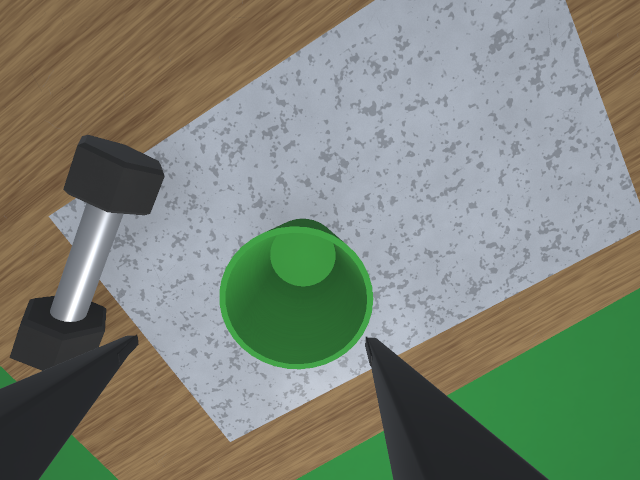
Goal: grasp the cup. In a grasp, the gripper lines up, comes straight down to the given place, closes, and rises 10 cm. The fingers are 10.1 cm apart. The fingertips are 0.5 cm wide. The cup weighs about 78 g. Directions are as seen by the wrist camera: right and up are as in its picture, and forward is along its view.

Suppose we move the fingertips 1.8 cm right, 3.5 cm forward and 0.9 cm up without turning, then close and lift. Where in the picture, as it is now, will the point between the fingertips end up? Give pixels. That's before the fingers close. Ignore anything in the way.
(297, 305)

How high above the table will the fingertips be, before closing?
10.2 cm

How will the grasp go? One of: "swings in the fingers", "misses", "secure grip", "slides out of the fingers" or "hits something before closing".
misses
